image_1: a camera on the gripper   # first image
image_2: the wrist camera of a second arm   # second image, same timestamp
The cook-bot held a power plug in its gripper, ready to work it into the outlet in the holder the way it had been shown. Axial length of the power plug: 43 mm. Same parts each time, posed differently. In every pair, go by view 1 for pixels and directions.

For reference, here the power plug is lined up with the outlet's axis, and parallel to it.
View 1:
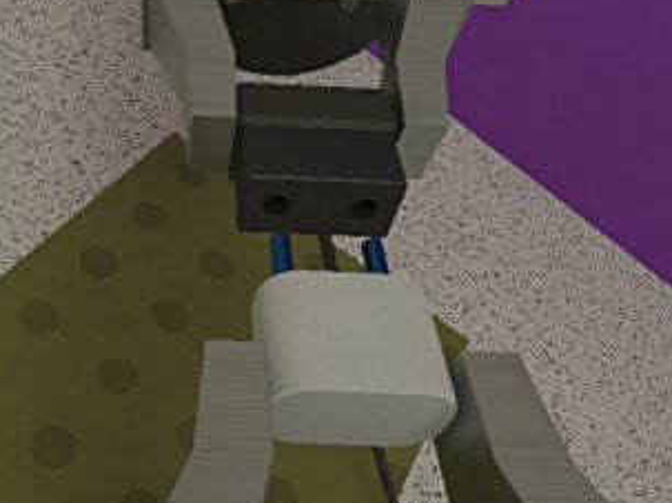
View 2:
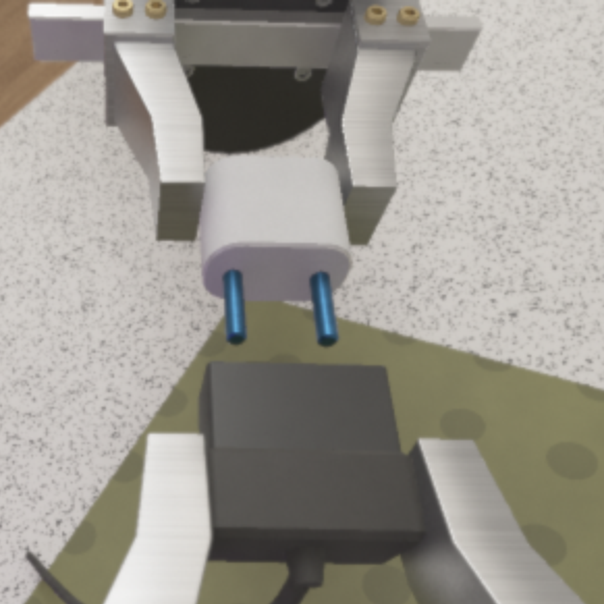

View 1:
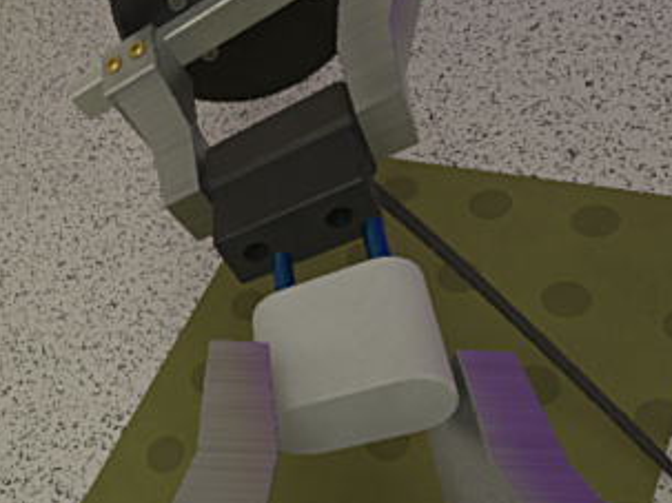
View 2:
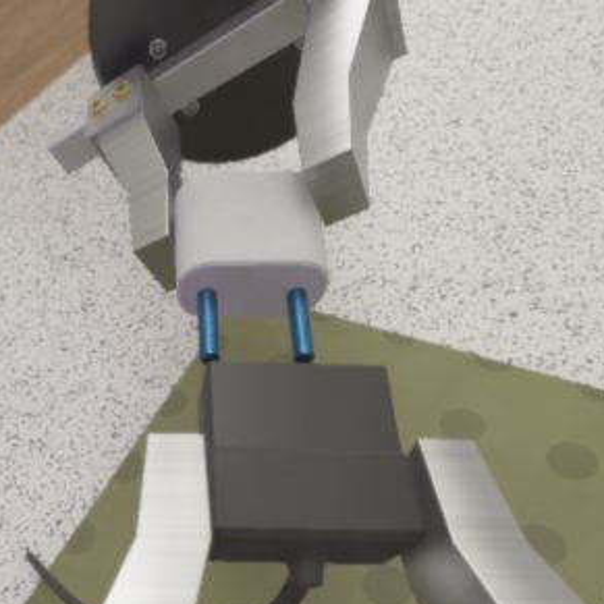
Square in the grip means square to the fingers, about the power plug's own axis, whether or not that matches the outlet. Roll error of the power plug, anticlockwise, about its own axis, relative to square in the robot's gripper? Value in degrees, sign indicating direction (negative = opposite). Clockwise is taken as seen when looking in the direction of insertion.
+31
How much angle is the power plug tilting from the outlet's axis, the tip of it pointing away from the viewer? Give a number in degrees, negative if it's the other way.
0
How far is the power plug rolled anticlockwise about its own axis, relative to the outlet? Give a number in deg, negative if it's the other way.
-2
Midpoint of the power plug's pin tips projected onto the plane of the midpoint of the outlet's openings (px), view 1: (322, 225)

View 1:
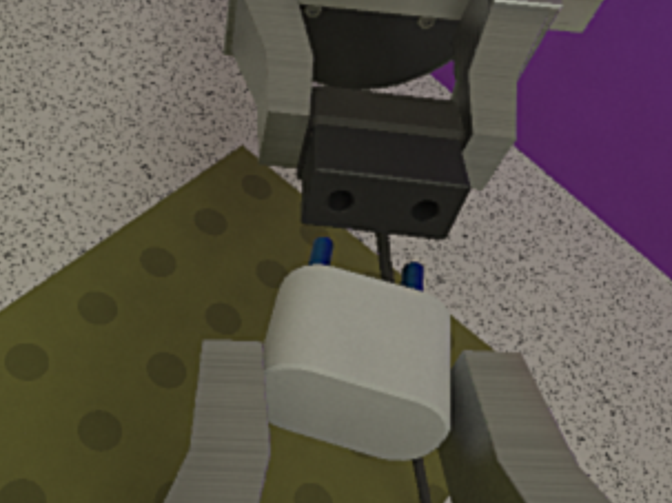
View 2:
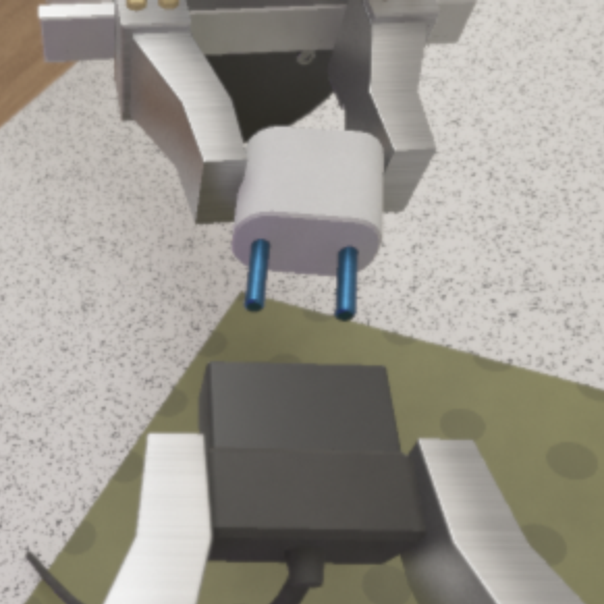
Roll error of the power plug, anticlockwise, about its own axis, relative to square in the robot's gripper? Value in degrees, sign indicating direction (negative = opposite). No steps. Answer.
-4
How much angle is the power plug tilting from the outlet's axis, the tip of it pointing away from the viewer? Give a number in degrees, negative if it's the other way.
+5
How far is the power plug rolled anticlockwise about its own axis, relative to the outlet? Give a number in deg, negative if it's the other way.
-4
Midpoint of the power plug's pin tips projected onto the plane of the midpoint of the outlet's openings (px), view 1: (364, 204)

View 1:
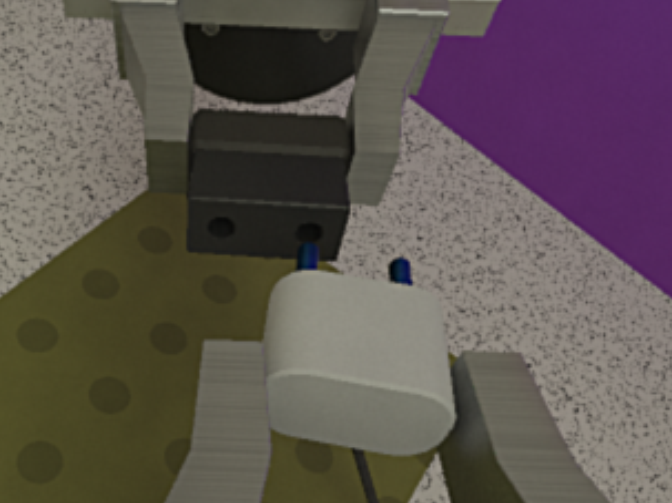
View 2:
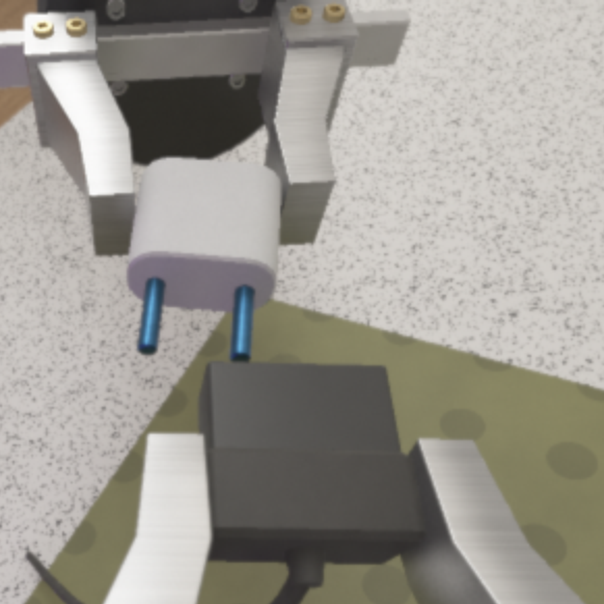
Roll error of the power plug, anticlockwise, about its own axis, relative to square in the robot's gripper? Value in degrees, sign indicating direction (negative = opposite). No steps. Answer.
-1
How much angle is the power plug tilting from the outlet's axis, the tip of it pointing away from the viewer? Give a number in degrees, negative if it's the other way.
+5
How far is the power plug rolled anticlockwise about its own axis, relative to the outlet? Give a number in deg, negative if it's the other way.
-2
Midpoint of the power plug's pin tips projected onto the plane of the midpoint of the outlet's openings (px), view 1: (351, 237)
